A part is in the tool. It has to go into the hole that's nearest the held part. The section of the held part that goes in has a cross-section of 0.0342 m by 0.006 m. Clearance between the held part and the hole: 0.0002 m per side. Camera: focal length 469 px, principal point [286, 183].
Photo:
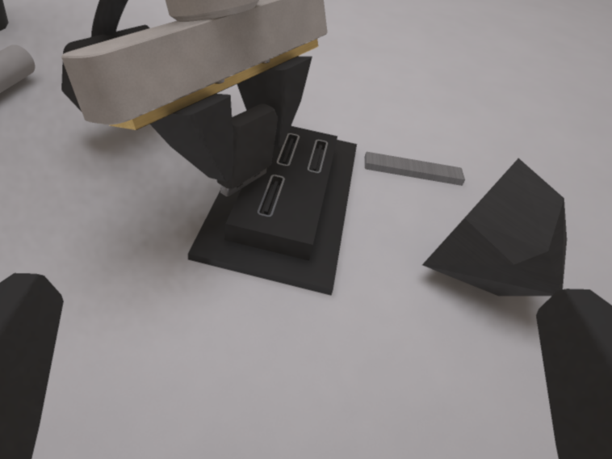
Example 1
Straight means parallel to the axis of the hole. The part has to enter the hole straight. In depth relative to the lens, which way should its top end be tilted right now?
Toward the lens
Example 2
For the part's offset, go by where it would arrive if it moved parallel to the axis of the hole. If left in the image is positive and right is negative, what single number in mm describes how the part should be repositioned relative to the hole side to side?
-16 mm
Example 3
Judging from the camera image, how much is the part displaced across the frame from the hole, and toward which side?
16 mm toward the left
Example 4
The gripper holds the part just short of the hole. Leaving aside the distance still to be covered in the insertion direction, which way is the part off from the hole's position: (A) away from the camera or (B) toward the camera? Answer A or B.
A
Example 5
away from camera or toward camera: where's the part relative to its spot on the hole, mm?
away from camera, 3 mm
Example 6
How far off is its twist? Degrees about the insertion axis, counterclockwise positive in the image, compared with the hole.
-25
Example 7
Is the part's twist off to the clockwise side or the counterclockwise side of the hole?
clockwise
